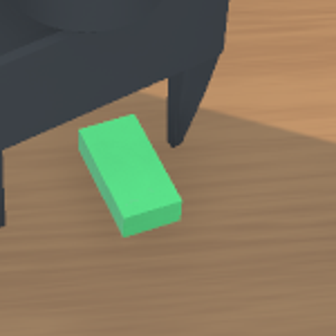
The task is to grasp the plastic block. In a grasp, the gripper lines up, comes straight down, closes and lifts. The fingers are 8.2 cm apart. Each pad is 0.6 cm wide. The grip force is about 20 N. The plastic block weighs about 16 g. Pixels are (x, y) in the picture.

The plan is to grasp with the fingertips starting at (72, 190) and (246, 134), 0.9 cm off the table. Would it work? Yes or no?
Yes
